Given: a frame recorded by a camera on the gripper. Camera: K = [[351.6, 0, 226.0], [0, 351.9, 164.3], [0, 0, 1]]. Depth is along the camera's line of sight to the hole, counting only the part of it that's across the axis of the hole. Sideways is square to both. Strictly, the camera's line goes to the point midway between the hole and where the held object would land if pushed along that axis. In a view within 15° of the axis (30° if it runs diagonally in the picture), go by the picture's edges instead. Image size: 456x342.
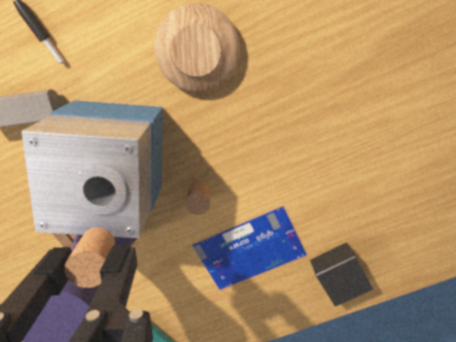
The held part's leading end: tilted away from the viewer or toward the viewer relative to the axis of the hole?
Away

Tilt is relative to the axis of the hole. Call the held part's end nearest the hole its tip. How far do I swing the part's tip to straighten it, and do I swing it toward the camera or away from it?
7.4°, toward the camera

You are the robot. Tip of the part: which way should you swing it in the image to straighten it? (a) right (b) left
a

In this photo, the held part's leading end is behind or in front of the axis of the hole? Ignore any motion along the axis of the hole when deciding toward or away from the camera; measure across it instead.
Behind

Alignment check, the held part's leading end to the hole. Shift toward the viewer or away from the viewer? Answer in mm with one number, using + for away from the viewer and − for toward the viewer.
-11

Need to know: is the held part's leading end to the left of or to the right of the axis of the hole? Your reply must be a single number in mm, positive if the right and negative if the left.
14

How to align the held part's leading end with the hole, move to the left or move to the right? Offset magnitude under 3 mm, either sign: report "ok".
Left

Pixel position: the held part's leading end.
(98, 241)

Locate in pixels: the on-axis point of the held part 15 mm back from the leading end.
(91, 257)

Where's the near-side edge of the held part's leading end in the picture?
(106, 229)

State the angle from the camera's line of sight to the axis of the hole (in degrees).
31.8

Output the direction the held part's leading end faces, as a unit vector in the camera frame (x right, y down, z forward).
[-0.13, -0.30, 0.95]

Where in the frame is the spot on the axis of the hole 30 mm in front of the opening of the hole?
(79, 218)

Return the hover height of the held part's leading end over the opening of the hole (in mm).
25

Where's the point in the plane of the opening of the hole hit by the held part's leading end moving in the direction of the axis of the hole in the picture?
(112, 217)

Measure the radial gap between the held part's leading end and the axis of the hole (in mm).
18
